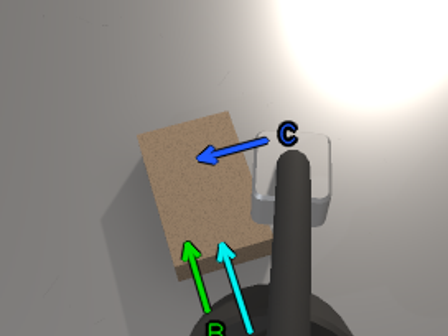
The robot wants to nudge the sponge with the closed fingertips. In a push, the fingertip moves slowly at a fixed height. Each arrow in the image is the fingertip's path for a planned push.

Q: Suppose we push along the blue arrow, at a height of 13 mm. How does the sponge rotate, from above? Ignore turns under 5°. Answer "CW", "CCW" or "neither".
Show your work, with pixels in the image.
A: The push goes from (265, 140) to (200, 158).
In the image, it goes mostly left.
The center of mass is at (203, 194).
The push's line passes above the center of mass.
Pushing left, above the center of mass, turns it counterclockwise.
Answer: CCW
